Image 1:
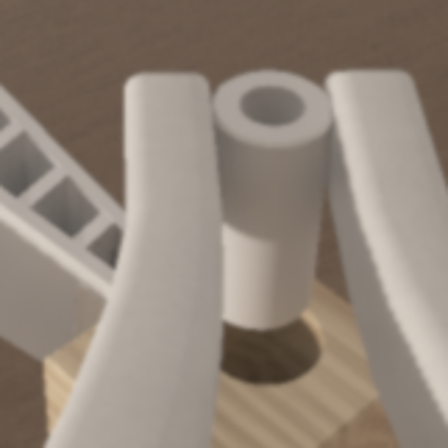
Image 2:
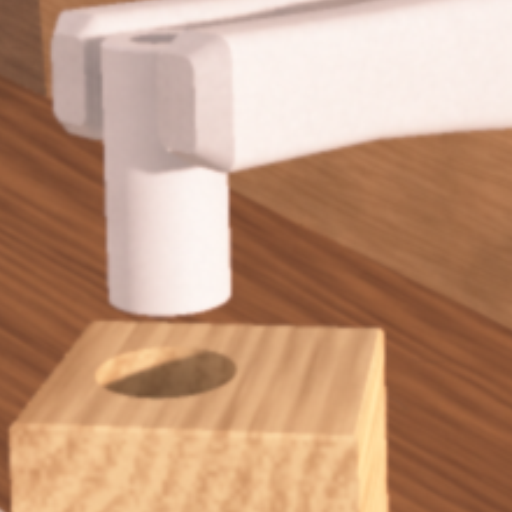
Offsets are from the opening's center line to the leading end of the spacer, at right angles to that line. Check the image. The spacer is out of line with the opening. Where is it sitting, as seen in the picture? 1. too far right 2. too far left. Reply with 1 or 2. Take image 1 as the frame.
2

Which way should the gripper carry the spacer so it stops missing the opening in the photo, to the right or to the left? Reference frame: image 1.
It should carry it to the right.

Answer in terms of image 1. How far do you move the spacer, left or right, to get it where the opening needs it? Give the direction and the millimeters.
1 mm right
